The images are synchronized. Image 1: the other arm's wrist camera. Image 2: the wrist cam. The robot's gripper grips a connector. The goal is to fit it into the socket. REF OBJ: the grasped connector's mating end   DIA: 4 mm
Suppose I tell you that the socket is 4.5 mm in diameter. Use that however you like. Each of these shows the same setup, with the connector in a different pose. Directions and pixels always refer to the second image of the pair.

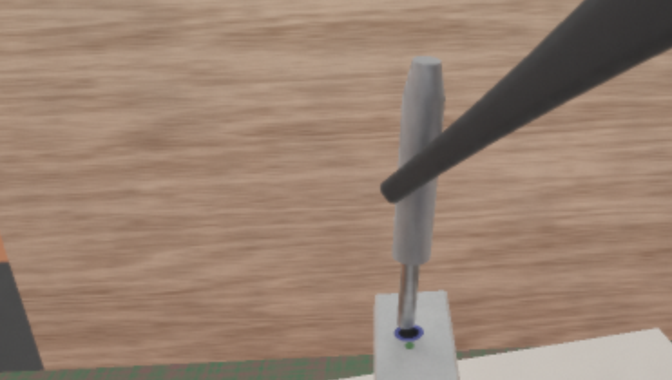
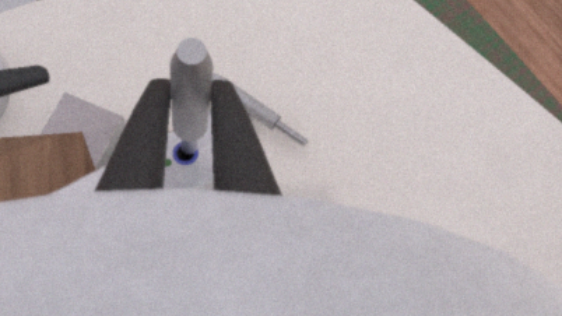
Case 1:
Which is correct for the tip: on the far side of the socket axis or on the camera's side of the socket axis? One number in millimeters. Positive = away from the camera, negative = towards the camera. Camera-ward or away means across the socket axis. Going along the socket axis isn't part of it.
1.3
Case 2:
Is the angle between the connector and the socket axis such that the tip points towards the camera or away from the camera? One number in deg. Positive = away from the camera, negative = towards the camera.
7
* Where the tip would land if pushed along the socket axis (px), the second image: [189, 148]

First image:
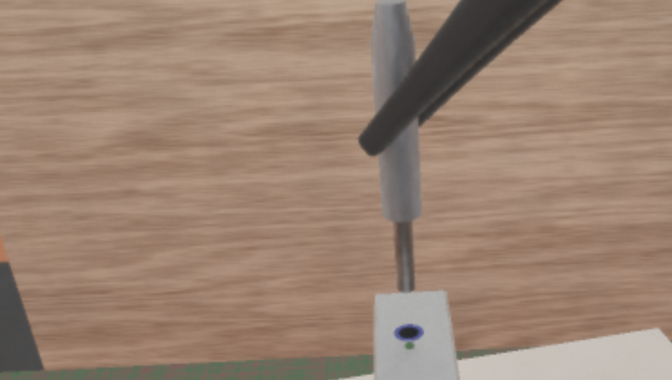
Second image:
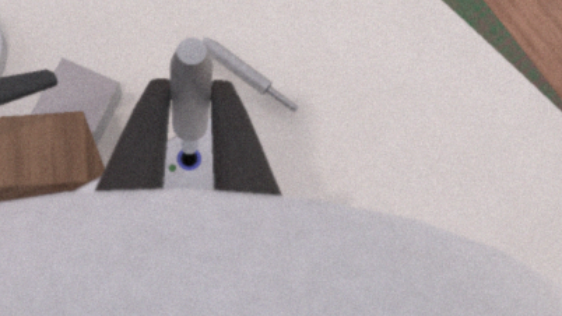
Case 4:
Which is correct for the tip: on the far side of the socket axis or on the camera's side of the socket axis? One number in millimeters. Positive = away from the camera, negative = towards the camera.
0.0
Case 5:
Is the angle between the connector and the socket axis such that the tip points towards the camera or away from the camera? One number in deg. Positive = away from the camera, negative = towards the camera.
0
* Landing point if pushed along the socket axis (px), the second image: [189, 158]

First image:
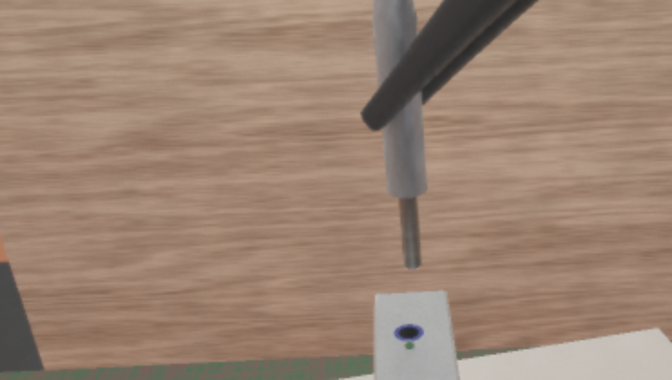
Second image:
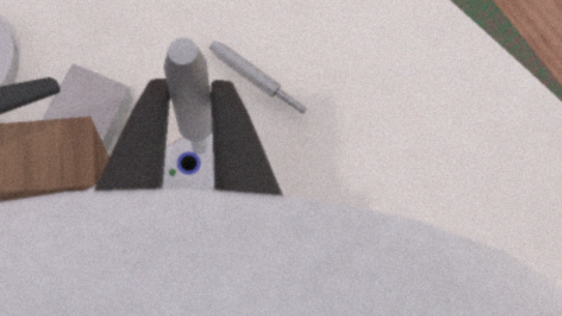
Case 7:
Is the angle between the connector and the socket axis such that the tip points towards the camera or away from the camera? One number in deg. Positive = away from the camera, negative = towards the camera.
0
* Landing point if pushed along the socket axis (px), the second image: [200, 163]

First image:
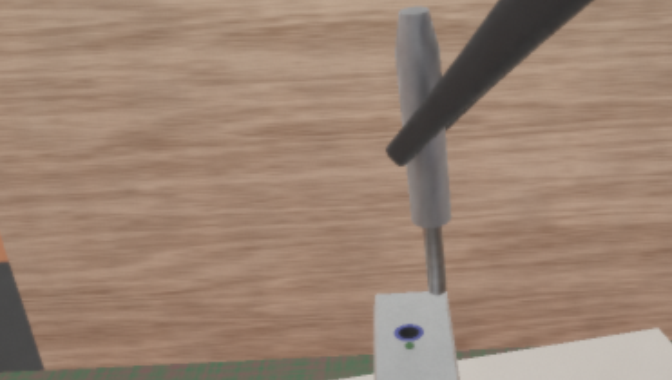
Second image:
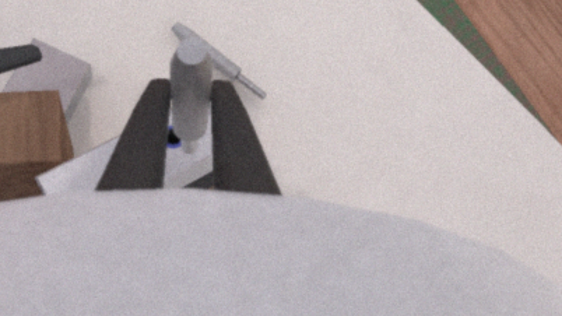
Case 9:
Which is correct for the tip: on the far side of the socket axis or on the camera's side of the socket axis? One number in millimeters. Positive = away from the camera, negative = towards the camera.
-4.6
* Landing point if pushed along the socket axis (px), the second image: [186, 157]

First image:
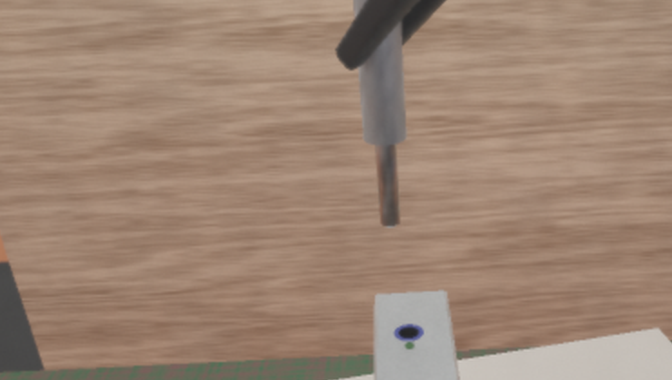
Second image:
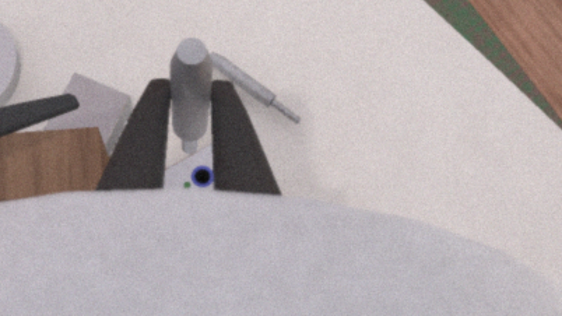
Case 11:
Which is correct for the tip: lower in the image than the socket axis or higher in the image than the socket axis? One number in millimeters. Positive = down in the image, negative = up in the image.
-0.4
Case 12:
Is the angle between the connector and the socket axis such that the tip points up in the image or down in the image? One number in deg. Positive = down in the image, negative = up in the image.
0
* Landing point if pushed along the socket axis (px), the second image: [188, 174]
